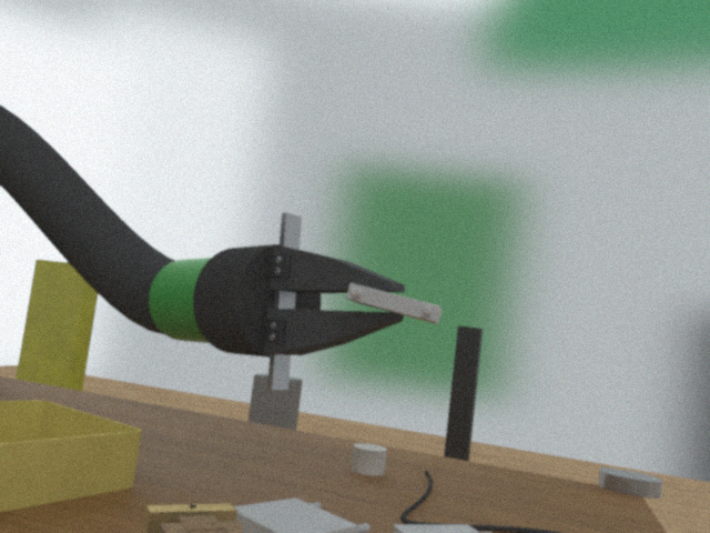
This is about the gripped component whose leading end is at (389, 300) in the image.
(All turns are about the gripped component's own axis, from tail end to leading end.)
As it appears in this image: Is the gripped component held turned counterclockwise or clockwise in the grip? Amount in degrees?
11.3° clockwise

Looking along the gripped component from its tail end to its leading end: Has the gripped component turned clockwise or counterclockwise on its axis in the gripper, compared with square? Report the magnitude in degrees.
11.3° counterclockwise

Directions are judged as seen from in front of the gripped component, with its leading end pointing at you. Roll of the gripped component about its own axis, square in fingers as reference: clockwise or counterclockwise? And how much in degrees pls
11.3° clockwise
